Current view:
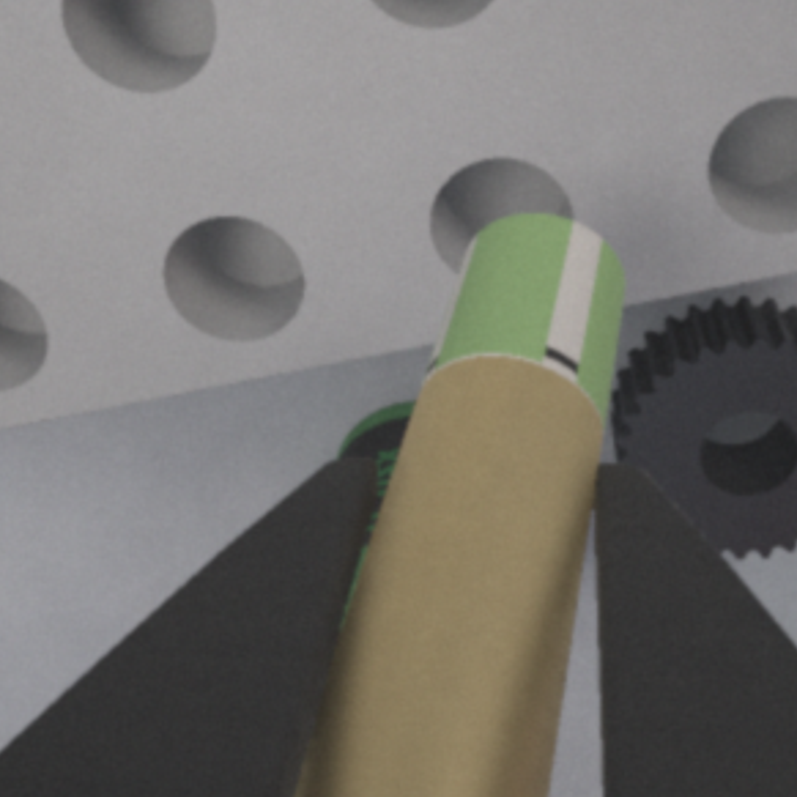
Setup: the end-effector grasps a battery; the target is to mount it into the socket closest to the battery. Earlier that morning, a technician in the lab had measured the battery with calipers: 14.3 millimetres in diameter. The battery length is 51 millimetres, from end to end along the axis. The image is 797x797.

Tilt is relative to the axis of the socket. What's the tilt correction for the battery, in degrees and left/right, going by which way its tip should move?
9.9° left

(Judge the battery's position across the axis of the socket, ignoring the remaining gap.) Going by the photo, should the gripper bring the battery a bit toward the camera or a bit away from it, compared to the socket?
A bit away from the camera, 6 mm.

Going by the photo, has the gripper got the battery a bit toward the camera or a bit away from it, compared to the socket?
A bit toward the camera, 6 mm.

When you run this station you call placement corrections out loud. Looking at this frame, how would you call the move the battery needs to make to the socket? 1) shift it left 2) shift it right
1

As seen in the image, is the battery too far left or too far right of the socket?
Too far right

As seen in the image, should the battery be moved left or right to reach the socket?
Left

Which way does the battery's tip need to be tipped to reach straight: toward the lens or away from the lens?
Away from the lens, by 13.9°.
